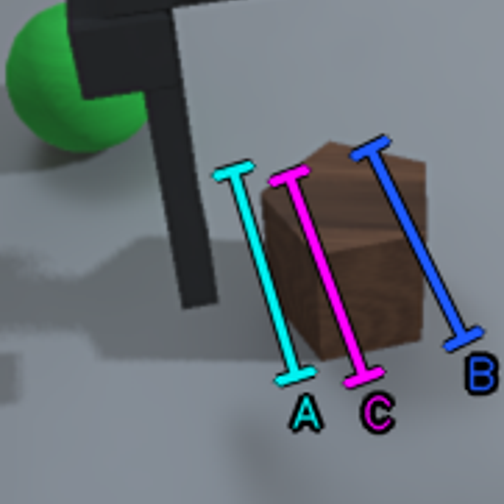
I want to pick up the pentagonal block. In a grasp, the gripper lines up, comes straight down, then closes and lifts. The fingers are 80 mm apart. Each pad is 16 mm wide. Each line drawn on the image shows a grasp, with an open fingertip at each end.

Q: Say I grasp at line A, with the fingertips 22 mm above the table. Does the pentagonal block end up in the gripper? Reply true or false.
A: false
